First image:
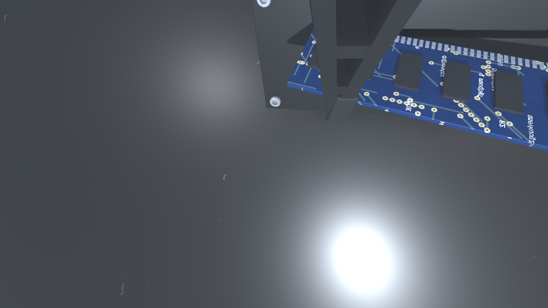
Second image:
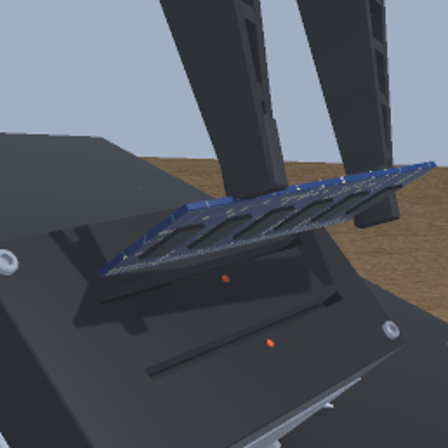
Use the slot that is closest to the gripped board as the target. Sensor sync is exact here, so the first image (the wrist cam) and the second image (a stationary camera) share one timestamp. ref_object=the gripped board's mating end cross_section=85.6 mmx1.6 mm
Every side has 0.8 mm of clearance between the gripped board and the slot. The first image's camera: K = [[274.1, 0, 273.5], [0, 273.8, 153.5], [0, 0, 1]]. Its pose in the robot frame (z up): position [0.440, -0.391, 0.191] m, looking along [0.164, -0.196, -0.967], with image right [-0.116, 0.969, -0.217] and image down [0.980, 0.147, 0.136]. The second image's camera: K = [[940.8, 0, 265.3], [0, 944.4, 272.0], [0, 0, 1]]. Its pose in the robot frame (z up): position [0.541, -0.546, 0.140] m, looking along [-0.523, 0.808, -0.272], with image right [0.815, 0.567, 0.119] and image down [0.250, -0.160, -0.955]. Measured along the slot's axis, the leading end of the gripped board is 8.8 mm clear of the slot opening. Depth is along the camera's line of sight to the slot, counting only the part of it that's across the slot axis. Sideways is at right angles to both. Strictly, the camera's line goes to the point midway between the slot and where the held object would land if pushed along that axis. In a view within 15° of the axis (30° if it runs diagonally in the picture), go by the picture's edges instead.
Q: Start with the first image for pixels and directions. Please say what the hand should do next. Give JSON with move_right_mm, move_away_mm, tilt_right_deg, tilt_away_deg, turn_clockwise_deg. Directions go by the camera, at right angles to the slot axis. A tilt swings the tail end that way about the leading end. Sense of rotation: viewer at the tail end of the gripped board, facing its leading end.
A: {"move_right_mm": -0.5, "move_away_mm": 0.1, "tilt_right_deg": 14, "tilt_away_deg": -3, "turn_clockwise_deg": -5}
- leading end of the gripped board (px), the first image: [436, 44]
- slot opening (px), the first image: [431, 33]
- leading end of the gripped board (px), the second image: [237, 243]
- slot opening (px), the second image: [215, 264]
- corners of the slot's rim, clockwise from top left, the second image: [96, 292], [297, 235], [303, 244], [104, 304]
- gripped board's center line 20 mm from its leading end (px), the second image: [289, 208]
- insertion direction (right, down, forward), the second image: [-0.64, 0.57, 0.52]
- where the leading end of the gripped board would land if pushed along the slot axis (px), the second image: [215, 263]
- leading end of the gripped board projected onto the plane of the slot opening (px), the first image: [432, 32]
